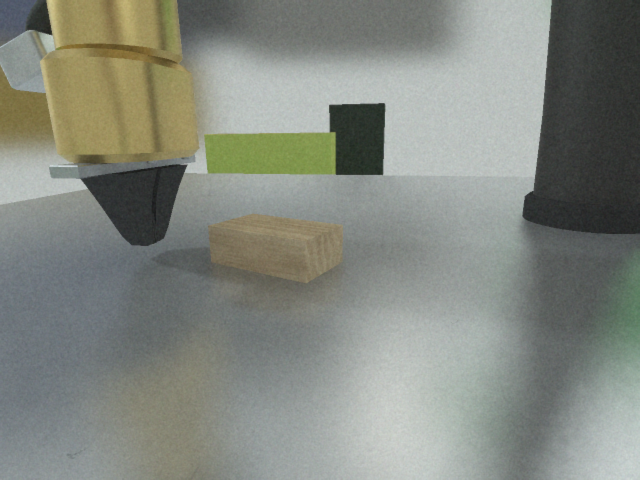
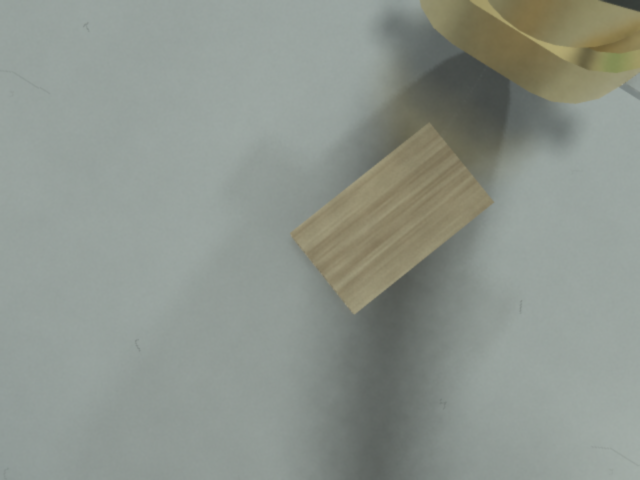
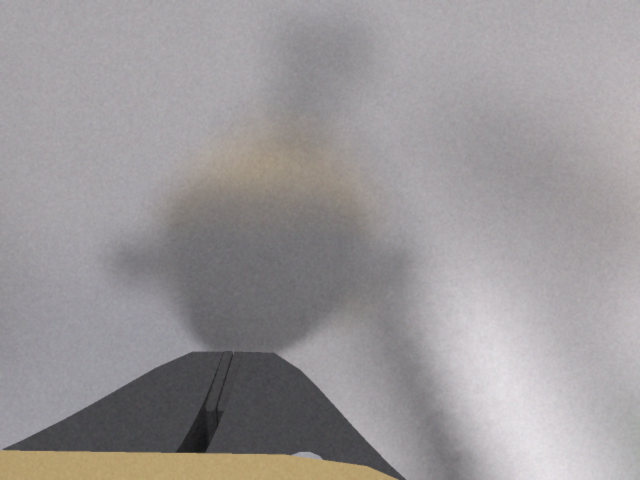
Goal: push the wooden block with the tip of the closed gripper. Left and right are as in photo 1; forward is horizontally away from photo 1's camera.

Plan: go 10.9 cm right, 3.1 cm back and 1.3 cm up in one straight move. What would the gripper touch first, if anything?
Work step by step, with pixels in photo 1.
Path of the gripper's tip: (148, 242) to (322, 232)
Height above the table: 0.7 cm to 2.1 cm
After 4.2 cm, a finger hits the wooden block at (209, 225).
Answer: The wooden block
